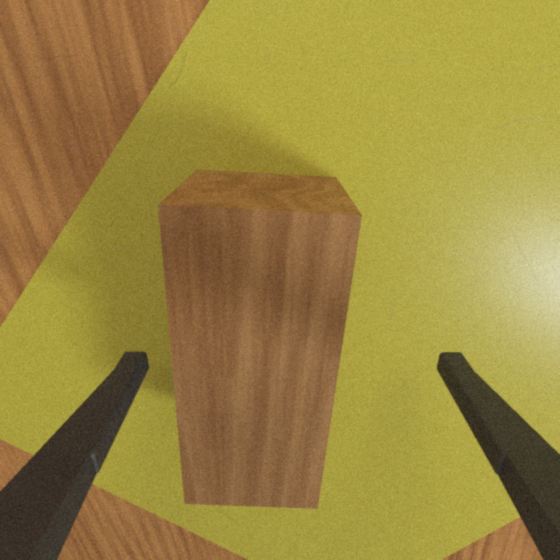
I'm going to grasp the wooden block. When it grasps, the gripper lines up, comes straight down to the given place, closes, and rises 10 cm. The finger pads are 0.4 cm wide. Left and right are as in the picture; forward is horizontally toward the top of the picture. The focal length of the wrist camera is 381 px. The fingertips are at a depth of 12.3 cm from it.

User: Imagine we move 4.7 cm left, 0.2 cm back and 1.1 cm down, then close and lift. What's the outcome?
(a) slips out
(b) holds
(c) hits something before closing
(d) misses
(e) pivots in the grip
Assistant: c

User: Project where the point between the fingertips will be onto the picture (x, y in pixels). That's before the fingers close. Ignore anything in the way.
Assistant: (158, 344)
